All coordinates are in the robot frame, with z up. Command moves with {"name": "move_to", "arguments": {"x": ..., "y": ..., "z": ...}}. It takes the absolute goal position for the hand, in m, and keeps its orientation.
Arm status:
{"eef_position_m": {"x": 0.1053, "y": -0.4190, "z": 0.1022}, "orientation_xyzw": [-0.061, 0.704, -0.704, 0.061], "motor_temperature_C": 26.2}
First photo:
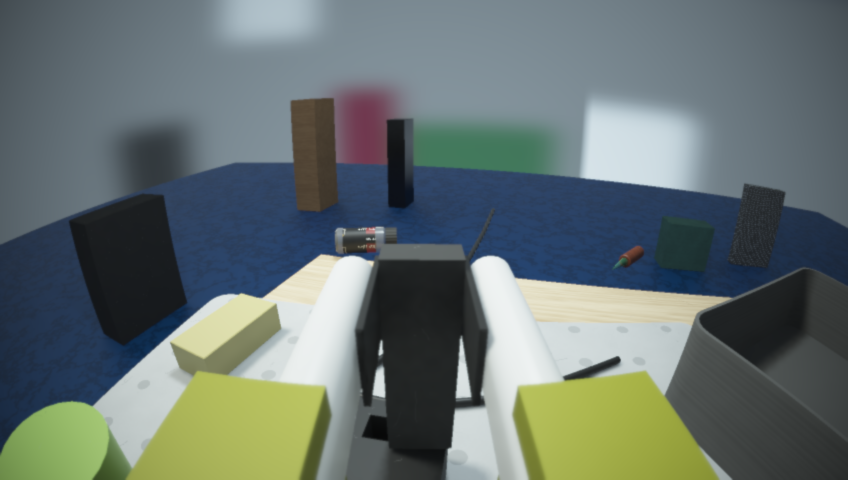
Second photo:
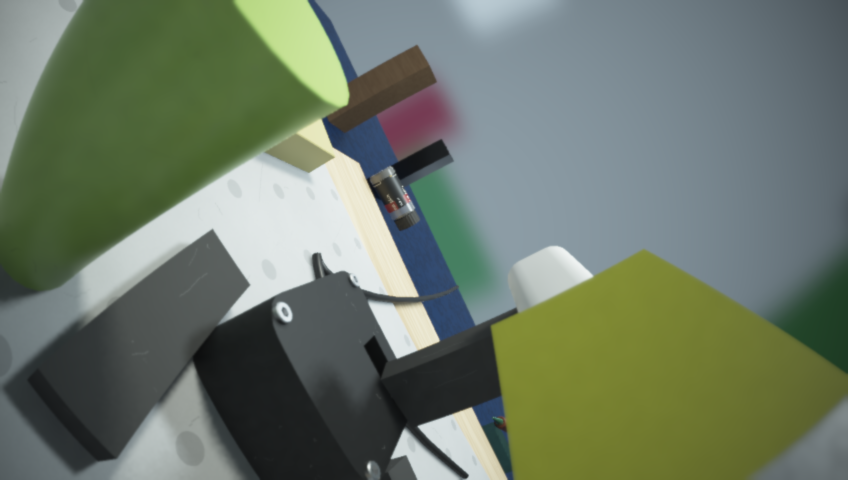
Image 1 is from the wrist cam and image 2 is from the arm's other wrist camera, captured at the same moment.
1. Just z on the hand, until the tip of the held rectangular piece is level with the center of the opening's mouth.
{"name": "move_to", "arguments": {"x": 0.1053, "y": -0.4190, "z": 0.1004}}
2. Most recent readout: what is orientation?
[-0.061, 0.704, -0.704, 0.061]
